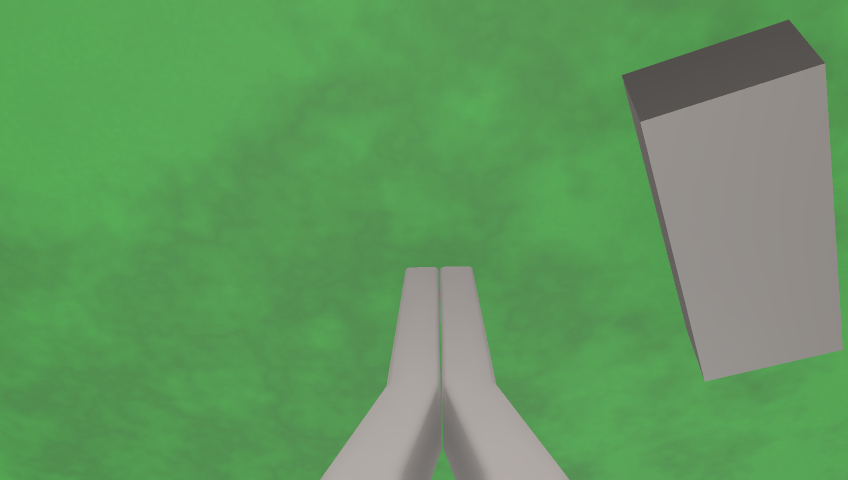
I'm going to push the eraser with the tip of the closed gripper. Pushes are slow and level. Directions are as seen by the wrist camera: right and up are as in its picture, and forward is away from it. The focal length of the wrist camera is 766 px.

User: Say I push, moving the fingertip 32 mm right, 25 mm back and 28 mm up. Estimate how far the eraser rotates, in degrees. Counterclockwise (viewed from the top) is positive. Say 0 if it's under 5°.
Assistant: -26
